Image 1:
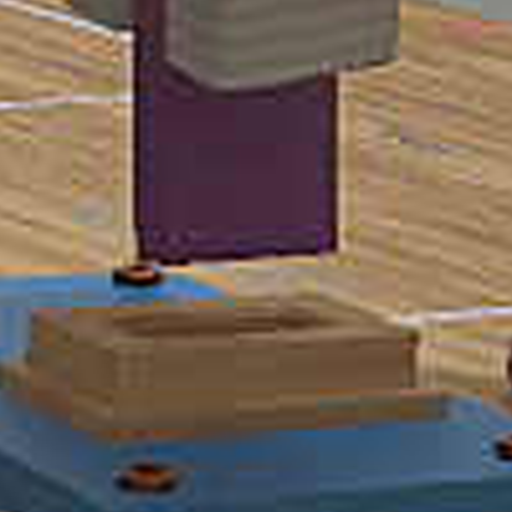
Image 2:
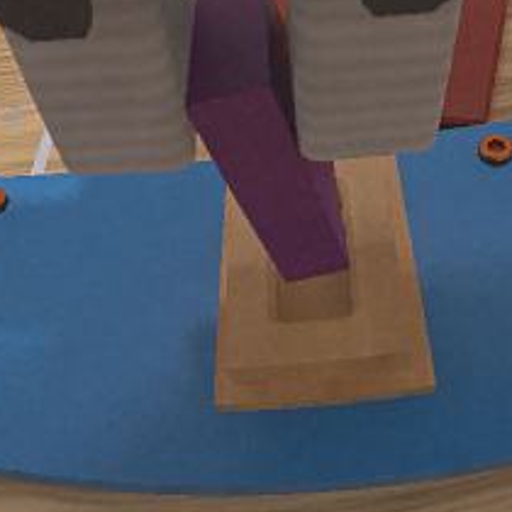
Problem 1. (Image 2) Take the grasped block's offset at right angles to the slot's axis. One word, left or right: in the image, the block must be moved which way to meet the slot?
left
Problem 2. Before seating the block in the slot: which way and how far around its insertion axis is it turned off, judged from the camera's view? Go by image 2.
counterclockwise 3°
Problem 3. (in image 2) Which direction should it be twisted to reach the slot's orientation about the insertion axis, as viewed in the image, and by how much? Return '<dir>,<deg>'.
clockwise,3
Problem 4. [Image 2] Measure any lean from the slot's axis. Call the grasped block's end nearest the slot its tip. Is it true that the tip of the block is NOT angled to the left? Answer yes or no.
yes
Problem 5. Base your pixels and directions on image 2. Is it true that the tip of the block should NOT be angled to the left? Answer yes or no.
no
